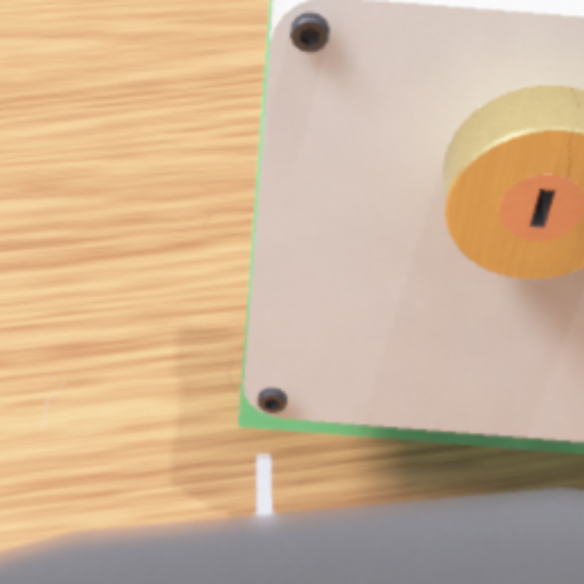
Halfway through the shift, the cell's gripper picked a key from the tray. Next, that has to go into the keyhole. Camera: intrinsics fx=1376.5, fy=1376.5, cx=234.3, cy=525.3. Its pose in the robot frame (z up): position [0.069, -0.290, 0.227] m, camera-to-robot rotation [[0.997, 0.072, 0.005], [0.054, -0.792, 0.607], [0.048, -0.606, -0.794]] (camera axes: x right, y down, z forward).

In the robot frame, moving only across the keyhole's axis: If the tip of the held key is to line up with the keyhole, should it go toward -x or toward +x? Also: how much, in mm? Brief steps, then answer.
Move to the right ≈ 41.0 mm, along [0.99, -0.01, 0.16]
Move away from the viewer ≈ -10.6 mm, along [0.16, 0.00, -0.99]
x: 41.0 × 0.99 + -10.6 × 0.16 = 38.9 mm
Answer: +x, 38.9 mm
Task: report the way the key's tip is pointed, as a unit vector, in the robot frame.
[-0.05, 1.00, 0.01]
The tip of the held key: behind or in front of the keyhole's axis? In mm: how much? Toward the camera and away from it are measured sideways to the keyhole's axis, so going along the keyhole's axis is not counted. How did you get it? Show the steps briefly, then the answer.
Tip at [263, 458], keyhole at [542, 208]
Gap along the axis ≈ 38.4 mm
Pushed straight in, it lands at [275, 274]
Its miss has a component of 53.1 px away from the viewer
Scale that way ≈ 5.01 px/mm
Offset = 53.1 / 5.01 = 10.6 mm
Answer: Behind, 10.6 mm
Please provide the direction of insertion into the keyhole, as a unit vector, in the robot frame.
[0.01, 1.00, 0.00]
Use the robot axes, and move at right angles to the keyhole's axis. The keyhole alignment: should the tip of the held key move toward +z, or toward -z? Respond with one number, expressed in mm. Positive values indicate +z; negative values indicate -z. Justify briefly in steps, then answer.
Move to the right ≈ 41.0 mm, along [0.99, -0.01, 0.16]
Move away from the viewer ≈ -10.6 mm, along [0.16, 0.00, -0.99]
z: 41.0 × 0.16 + -10.6 × -0.99 = 17.1 mm
Answer: 17.1
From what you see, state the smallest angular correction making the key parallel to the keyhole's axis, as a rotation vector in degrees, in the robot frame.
[-1, 0, -4]
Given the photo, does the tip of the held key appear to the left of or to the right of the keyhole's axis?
Left
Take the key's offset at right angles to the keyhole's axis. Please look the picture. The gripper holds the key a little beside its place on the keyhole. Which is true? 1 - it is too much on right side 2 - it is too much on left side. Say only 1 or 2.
2
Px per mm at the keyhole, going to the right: 6.8
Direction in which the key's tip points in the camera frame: [0.00, -0.80, 0.60]
